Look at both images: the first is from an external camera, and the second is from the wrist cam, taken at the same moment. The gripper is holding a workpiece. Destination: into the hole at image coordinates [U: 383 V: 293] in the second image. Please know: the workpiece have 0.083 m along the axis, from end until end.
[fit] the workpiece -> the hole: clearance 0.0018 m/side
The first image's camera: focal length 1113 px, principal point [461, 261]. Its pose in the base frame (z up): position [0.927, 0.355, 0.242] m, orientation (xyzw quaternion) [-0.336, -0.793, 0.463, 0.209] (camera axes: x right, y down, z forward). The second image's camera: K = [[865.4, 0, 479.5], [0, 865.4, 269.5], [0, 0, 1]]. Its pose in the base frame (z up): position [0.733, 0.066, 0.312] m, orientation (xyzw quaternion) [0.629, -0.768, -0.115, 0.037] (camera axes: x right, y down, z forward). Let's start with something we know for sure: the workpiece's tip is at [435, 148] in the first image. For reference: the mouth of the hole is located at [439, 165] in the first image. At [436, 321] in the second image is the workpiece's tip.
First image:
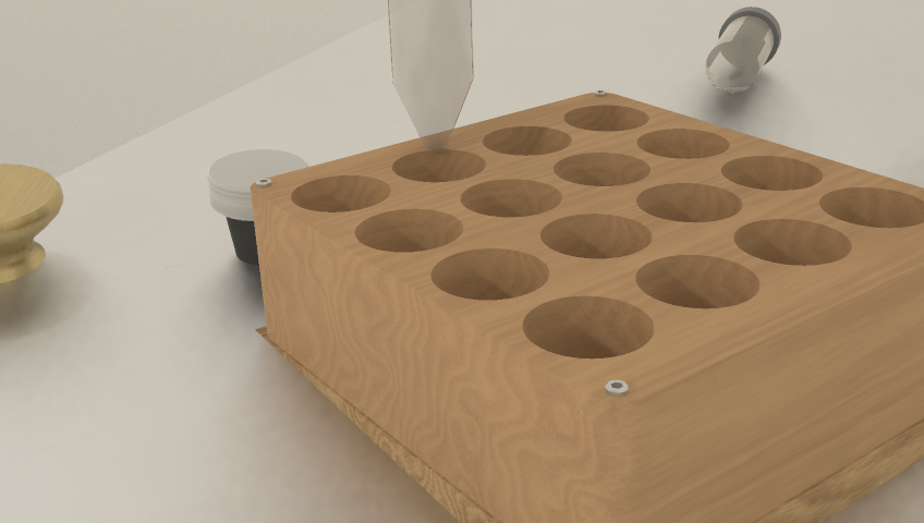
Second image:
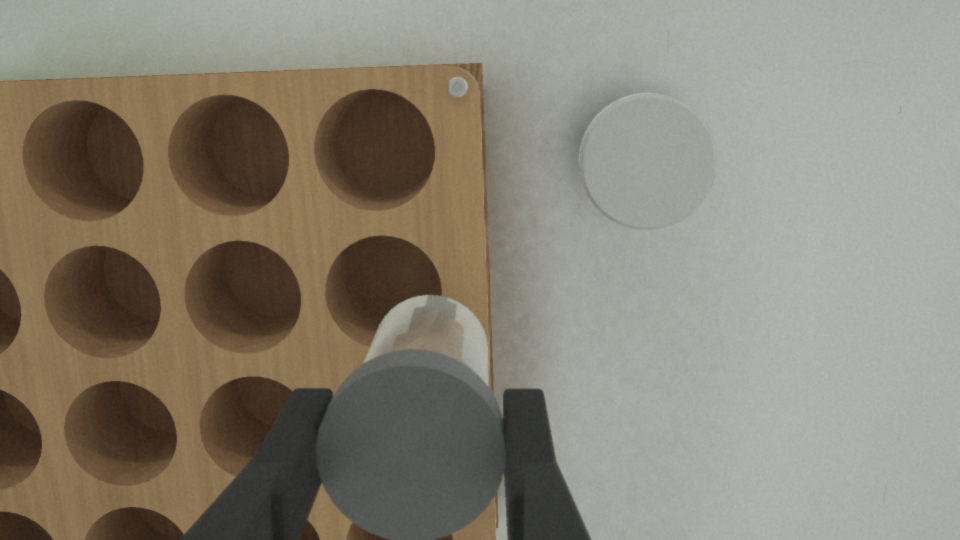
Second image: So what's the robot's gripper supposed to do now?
Move the workpiece 15.6 mm to the left and 3.2 mm toward the viewer. Then slide it straight in.
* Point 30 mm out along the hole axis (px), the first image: [435, 76]
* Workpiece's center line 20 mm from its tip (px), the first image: [433, 92]
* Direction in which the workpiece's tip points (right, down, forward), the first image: [0.03, 0.90, 0.42]
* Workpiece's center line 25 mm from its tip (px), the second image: [430, 350]
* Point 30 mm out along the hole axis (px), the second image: [369, 324]
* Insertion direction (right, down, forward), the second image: [0.00, -0.22, 0.98]
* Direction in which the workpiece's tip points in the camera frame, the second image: [0.00, -0.22, 0.98]
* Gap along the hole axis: 0.2 mm
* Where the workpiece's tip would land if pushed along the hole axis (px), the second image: [436, 321]
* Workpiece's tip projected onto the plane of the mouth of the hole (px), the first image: [435, 149]
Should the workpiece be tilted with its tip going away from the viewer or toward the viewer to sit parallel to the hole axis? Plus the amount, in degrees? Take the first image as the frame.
0°
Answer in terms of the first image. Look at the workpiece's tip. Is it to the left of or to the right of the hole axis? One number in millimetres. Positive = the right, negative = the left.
-0.9
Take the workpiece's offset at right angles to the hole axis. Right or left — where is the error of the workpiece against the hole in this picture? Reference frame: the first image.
Left
